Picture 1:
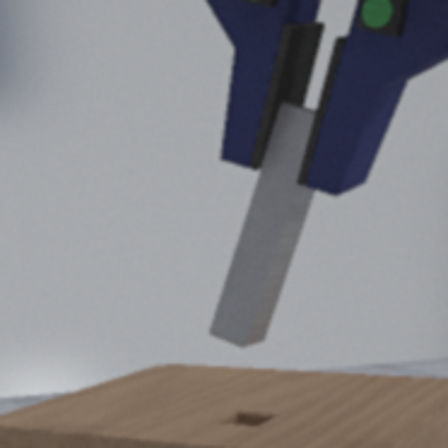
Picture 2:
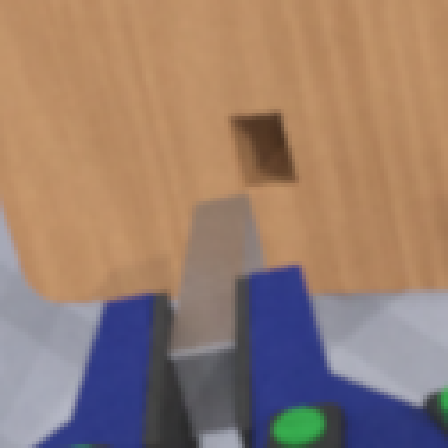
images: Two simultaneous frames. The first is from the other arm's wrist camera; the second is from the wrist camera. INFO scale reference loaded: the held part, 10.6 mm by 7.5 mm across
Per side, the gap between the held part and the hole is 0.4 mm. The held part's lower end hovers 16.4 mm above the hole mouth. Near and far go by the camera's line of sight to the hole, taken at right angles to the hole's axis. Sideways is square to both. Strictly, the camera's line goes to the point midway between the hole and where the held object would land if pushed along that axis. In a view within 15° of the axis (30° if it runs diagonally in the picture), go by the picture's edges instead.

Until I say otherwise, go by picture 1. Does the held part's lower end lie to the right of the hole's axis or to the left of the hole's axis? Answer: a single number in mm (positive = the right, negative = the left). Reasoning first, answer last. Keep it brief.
Leading end at (236, 338), hole at (246, 418)
Gap along the axis ≈ 16.4 mm
Pushed straight in, it lands at (237, 423)
Its miss has a component of 9.4 px to the left
Scale that way ≈ 5.18 px/mm
Offset = 9.4 / 5.18 = 1.8 mm
So: -1.8
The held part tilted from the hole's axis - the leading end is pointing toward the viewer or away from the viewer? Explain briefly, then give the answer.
If it were straight, the held part would be seen about 83° from end-on
It's seen about 77° from end-on
Its back end leans 83 - 77 = 6° toward the viewer, so its leading end points away from the viewer
So: Away
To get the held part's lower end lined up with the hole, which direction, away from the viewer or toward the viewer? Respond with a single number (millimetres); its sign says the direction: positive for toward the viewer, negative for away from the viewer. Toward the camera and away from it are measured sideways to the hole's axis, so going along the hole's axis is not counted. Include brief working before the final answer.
Picture 1: leading end at (236, 338), hole at (246, 418)
Picture 2: leading end at (230, 231), hole at (262, 152)
Let g be the gap along the axis, d the offset away from picture 1's camera, and s the offset to the right in picture 1
s ≈ -1.8 mm
In picture 1 it looks 15.1 mm out along the axis: 0.98 g + 0.21 d = 15.1
In picture 2 it looks 3.7 mm across the axis (right is positive): -0.95 d + 0.32 s = 3.7
Solving: g = 16.4 mm, d = -4.5 mm
So: -4.5
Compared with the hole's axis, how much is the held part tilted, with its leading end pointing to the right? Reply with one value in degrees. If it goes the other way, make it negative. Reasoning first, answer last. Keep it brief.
Leading end at (236, 338)
30 mm back along its center line: (287, 184)
If it were straight, that would be at (235, 178)
The difference has a component of 51.5 px to the right
At about 5.56 px/mm, that's 51.5 / 5.56 = 9.3 mm
Its back end leans asin(9.3 / 30) = 18° that way, so its leading end points to the left
So: -18
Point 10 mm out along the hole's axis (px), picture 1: (246, 368)
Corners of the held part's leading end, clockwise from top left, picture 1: (210, 335), (230, 330), (261, 342), (242, 348)
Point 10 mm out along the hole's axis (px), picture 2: (238, 180)
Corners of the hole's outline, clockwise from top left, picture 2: (227, 119), (279, 114), (296, 185), (245, 189)
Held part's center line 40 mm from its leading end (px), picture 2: (215, 374)
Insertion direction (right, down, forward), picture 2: [0.36, -0.40, 0.84]
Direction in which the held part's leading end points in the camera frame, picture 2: [0.04, -0.34, 0.94]
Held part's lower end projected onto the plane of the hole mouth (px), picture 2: (269, 182)
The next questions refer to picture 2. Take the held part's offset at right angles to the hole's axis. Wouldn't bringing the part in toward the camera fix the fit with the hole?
Yes
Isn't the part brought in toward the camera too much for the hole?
No
